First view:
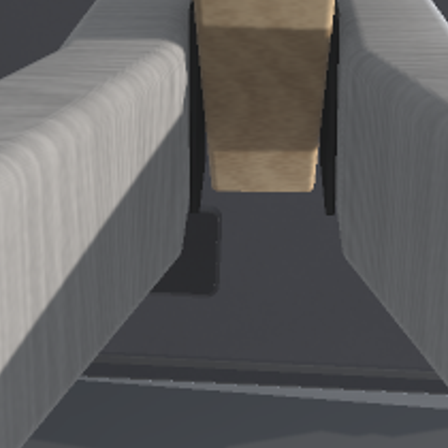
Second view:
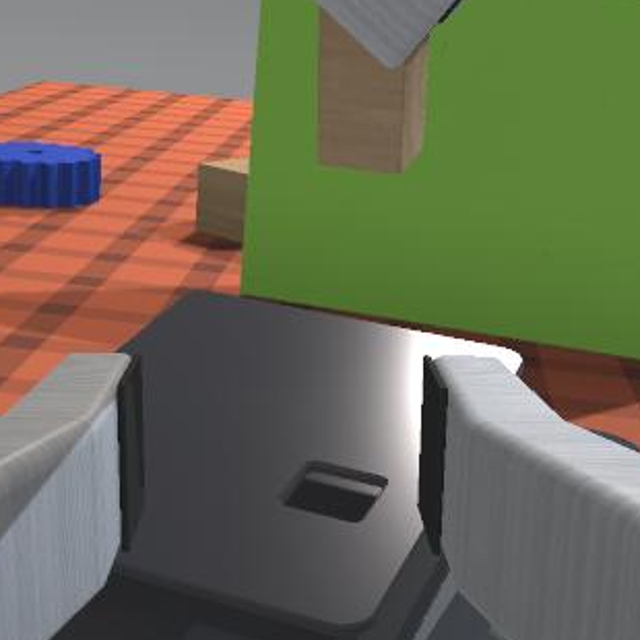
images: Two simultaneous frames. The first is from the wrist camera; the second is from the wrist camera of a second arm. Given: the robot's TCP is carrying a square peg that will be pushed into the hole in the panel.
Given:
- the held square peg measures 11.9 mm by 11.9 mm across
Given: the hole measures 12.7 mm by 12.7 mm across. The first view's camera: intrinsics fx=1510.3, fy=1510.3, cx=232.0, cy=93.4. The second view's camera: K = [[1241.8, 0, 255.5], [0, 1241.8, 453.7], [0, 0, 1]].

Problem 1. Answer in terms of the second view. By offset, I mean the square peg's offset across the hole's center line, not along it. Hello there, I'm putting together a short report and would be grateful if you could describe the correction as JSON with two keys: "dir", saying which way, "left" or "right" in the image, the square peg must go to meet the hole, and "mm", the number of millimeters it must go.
{"dir": "left", "mm": 3.0}
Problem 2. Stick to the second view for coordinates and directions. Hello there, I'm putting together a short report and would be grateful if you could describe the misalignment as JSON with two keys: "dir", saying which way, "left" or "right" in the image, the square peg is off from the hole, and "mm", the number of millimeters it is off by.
{"dir": "right", "mm": 3.0}
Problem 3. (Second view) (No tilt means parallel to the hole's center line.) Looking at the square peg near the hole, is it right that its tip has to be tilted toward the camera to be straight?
Yes
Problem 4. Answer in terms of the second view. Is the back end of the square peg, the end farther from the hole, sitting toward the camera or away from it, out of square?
Toward the camera
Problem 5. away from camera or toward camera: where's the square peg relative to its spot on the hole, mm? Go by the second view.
away from camera, 10.1 mm
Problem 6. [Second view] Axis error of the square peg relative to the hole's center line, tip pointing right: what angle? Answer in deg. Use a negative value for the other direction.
+1
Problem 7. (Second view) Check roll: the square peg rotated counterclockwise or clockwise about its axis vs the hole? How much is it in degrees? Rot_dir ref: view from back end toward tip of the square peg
Counterclockwise, 2 degrees
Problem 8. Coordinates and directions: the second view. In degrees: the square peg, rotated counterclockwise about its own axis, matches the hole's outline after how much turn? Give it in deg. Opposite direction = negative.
-2
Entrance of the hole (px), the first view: (173, 249)
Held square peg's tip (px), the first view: (262, 143)
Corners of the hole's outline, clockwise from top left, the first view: (133, 205), (218, 209), (214, 294), (127, 289)
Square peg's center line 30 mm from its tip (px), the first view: (263, 43)
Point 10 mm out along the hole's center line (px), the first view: (173, 231)
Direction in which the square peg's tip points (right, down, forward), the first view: [0.02, 0.36, 0.93]
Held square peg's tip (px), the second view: (370, 154)
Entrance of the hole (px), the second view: (333, 490)
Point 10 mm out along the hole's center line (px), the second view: (336, 433)
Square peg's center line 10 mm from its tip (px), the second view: (373, 82)
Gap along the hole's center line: 49.0 mm
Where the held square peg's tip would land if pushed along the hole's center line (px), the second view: (354, 456)
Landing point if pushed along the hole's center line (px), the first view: (245, 249)
